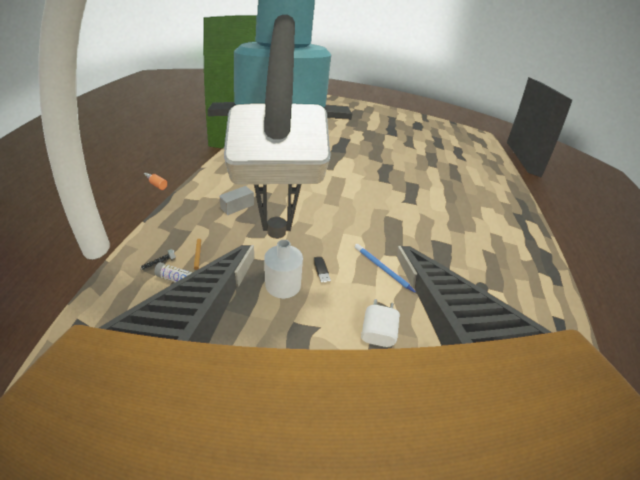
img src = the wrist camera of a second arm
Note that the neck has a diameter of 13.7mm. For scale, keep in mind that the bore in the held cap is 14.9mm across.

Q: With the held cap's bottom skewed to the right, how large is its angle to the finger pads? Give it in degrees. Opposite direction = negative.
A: -2
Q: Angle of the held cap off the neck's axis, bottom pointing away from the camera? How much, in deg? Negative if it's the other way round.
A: -1
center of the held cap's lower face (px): x=276, y=232
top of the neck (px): x=283, y=243
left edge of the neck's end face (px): x=277, y=243
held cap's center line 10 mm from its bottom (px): x=277, y=225
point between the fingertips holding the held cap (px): x=276, y=229
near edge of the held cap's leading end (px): x=276, y=239
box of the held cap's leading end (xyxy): [267, 227, 286, 239]
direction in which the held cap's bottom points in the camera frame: [-0.12, 0.76, 0.63]
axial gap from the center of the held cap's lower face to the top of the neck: 14.8 mm
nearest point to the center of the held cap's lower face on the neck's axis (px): x=284, y=232
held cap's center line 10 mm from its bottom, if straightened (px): x=276, y=225
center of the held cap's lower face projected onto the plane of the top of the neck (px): x=276, y=243
